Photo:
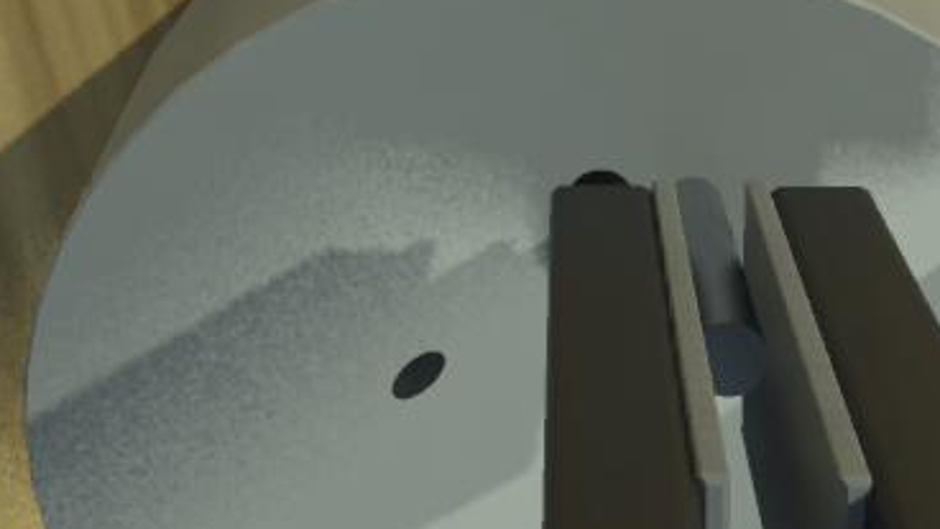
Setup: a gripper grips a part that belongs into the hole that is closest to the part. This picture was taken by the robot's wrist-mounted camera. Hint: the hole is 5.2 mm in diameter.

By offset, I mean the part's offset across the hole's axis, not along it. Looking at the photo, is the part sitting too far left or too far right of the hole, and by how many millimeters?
Too far right, 7 mm
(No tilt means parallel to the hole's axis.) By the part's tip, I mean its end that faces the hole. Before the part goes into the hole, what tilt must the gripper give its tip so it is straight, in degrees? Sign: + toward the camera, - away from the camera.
+13°
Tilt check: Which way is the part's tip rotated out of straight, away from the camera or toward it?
The tip is rotated 13° away from the camera.
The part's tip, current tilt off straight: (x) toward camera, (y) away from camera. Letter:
y
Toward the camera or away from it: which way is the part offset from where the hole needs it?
Toward
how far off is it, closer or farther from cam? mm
closer, 1 mm
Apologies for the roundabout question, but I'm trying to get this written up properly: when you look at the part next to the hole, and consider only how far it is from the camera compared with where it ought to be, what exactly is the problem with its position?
It's too close to the camera
